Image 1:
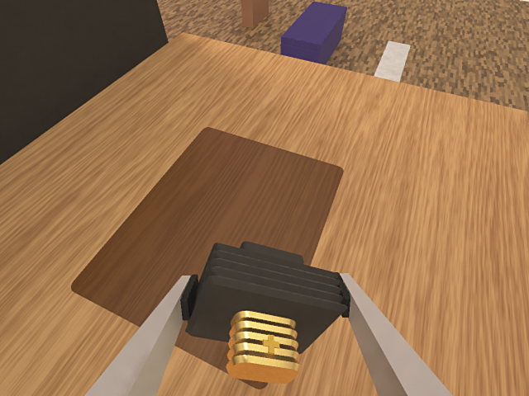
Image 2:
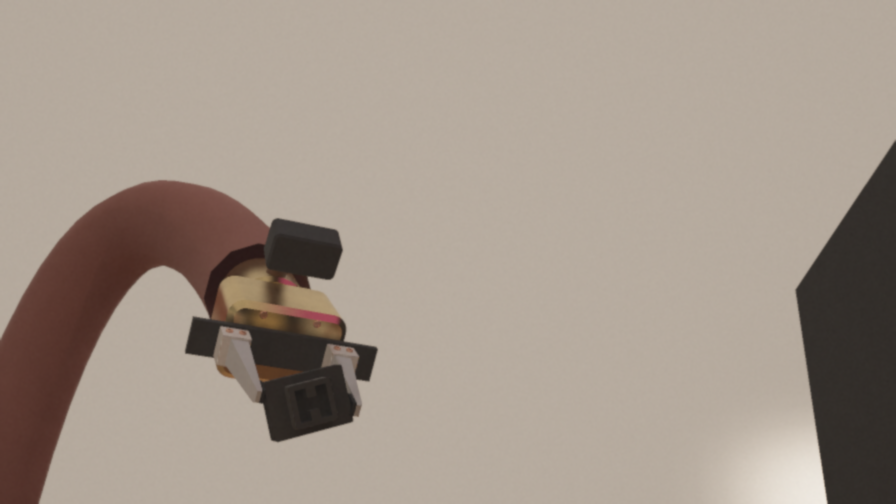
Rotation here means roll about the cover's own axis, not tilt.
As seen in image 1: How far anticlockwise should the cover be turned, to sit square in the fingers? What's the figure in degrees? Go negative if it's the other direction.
22
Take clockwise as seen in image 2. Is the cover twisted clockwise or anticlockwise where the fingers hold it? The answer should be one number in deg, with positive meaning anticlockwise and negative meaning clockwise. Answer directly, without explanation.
22
